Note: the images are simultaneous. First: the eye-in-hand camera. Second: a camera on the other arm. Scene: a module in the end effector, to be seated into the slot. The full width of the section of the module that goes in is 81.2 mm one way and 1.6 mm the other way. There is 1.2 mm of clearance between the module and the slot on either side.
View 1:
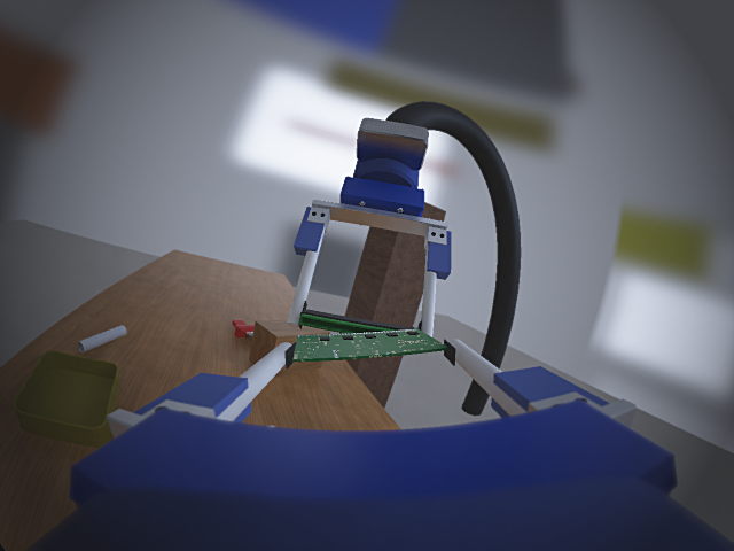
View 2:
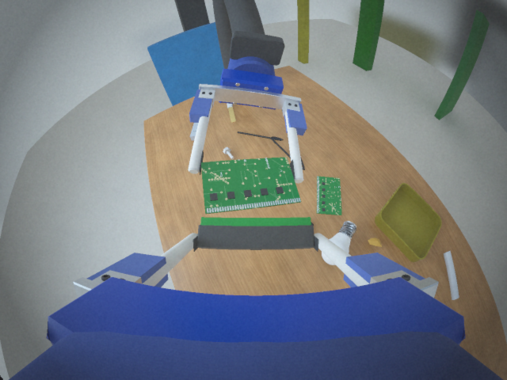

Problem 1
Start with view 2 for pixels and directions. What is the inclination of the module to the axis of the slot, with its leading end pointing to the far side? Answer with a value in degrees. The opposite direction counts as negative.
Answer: -1
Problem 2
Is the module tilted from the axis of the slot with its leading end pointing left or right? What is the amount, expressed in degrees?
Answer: Right, 11°
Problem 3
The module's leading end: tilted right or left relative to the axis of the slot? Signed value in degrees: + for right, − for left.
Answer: 11
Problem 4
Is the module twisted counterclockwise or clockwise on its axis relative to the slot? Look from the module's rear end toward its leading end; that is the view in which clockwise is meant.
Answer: Counterclockwise
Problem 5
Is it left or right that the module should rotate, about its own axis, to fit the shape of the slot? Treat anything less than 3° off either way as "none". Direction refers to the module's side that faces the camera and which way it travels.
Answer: Left
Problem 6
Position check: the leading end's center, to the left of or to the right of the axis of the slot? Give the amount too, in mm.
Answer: 0 mm
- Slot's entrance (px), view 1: (360, 330)
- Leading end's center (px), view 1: (359, 333)
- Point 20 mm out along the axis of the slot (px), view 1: (359, 336)
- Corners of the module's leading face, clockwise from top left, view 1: (300, 335), (415, 328), (415, 331), (300, 337)
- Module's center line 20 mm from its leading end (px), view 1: (365, 341)
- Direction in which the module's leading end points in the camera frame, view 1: [-0.20, -0.03, 0.98]
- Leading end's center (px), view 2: (256, 208)
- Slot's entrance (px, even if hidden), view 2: (255, 218)
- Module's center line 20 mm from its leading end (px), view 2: (251, 186)
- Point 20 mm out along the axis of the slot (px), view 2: (255, 195)
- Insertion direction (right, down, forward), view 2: [0.00, 0.90, -0.43]
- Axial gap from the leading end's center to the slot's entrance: 9 mm
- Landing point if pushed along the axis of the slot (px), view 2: (256, 219)
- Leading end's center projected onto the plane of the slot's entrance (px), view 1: (359, 331)
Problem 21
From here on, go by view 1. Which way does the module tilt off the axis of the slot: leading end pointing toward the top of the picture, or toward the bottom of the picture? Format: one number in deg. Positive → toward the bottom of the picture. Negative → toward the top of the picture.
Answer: -3
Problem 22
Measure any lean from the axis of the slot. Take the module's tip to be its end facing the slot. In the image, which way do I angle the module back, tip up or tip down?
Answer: Tip down
